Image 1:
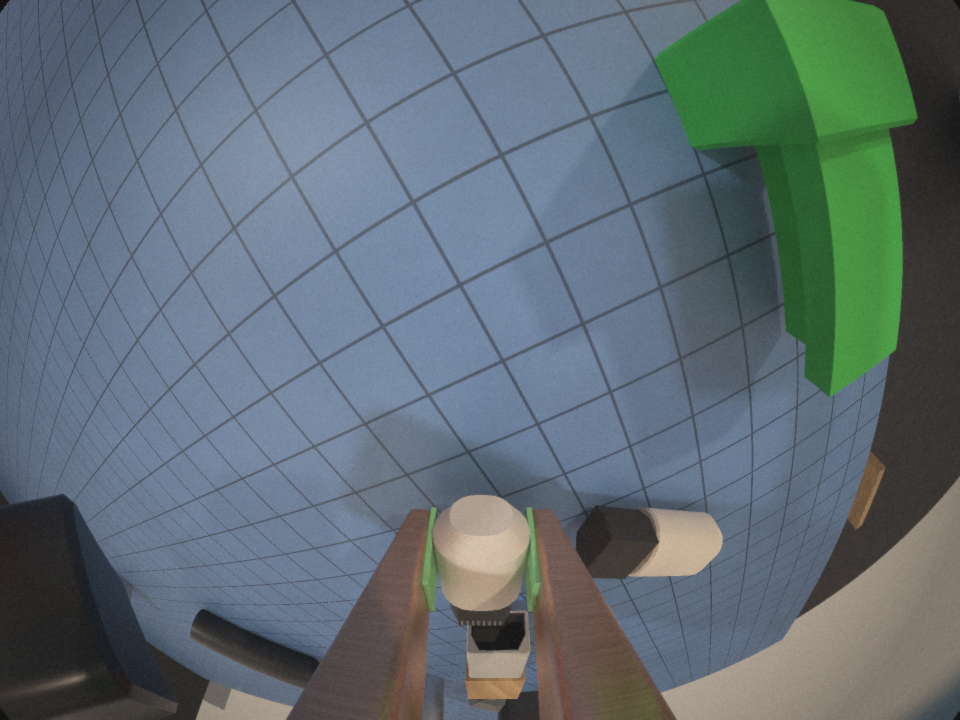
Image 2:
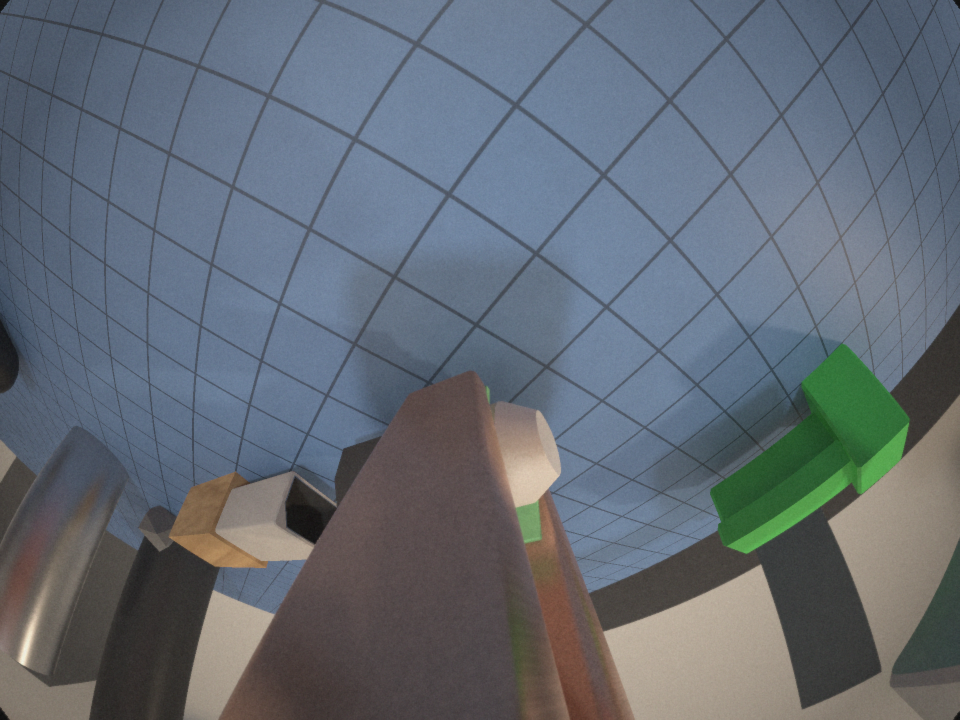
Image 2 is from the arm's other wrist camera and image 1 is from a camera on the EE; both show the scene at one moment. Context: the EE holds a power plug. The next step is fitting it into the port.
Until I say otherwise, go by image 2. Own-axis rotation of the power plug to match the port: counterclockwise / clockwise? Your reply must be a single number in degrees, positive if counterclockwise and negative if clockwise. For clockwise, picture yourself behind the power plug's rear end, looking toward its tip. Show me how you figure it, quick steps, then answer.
Across its tip, its midline runs from [355, 520] to [366, 469]
Matched to the port, that would run from [354, 520] to [367, 469]
So it's rolled about 1° counterclockwise
Answer: -1
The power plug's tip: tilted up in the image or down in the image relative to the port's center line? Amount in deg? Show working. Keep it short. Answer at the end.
Tip at [361, 493]
30 mm back along its center line: [477, 464]
If it were straight, that would be at [477, 462]
The difference has a component of 2.1 px down in the image
At about 5.13 px/mm, that's 2.1 / 5.13 = 0.4 mm
Its rear end leans asin(0.4 / 30) = 1° that way, so its tip points up in the image
Answer: Up, 1°
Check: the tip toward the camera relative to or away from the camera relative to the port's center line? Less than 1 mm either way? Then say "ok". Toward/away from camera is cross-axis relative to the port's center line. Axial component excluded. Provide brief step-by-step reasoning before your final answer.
Image 2: tip at [361, 493], port at [311, 515]
Image 1: tip at [481, 605], port at [498, 631]
Let g be the gap along the axis, d the offset away from image 2's camera, and s the offset downward in image 2
s ≈ -2.7 mm
In image 2 it looks 12.6 mm out along the axis: 0.66 g + 0.75 d + 0.01 s = 12.6
In image 1 it looks -5.7 mm across the axis (right is positive): 0.72 d + 0.69 s = -5.7
Solving: g = 25.2 mm, d = -5.3 mm
Answer: Toward
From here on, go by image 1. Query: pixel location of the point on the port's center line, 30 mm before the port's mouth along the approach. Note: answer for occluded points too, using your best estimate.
[502, 594]
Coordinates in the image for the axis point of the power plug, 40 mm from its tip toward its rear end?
[481, 527]
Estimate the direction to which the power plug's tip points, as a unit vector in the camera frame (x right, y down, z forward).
[0.00, 0.89, 0.45]
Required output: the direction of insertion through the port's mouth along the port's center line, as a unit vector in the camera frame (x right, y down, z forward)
[0.00, 0.90, 0.44]
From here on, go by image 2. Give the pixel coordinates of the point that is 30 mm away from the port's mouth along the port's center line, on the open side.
[394, 498]
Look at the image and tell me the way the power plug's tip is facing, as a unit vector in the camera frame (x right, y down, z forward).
[-0.89, 0.35, 0.29]
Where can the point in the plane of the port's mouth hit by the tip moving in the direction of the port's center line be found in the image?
[294, 508]
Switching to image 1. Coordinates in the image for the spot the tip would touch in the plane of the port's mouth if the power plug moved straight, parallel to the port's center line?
[481, 634]
